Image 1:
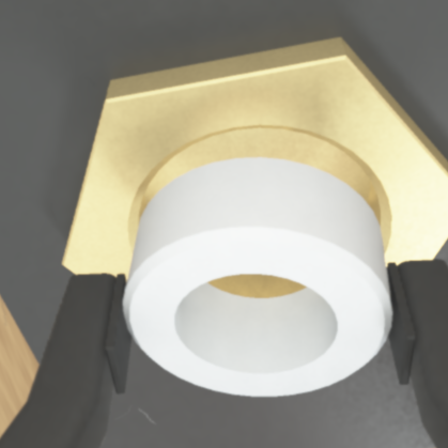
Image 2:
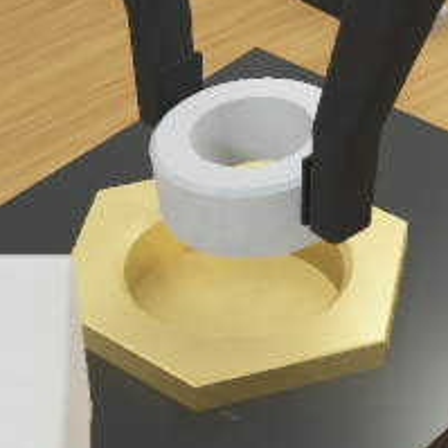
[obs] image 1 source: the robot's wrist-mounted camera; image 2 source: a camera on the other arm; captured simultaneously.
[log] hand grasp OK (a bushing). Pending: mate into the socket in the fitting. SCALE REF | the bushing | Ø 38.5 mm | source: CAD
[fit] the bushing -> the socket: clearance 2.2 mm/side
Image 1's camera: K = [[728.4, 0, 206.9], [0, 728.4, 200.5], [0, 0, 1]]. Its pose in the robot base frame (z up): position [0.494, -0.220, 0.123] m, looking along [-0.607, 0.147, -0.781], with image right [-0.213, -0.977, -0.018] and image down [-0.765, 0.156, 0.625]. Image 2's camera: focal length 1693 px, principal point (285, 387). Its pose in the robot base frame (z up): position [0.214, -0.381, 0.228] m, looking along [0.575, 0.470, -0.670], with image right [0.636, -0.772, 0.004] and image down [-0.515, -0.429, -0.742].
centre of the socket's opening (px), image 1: (259, 235)
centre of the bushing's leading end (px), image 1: (258, 251)
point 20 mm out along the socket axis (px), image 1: (263, 321)
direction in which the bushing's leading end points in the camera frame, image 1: [0.08, -0.69, 0.72]
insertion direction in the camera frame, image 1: [0.02, -0.62, 0.78]
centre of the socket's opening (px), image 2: (234, 260)
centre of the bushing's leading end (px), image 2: (259, 195)
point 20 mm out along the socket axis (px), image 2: (232, 175)
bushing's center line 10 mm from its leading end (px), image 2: (254, 152)
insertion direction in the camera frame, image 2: [0.00, 0.74, 0.67]
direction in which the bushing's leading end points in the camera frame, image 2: [0.10, 0.74, 0.67]
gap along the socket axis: 11.7 mm
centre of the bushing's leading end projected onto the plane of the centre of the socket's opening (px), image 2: (260, 244)
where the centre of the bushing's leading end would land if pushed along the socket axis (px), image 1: (255, 204)

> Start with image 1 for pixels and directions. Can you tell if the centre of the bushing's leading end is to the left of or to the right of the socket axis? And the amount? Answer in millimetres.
left, 0.3 mm

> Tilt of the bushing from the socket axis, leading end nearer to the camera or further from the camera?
nearer

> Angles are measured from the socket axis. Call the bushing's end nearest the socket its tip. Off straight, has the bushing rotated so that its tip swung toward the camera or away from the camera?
Toward the camera

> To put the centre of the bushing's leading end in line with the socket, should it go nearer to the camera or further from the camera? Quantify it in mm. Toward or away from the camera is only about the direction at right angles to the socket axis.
further, 7.2 mm

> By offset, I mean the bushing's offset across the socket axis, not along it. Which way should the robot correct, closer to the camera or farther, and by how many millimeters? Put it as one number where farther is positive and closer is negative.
+7.2 mm

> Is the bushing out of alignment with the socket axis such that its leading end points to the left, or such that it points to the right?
right

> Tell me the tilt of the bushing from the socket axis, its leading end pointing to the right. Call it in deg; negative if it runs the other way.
4

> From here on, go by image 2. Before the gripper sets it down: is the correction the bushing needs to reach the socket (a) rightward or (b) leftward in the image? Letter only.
b

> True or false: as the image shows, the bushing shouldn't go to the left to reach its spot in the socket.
False
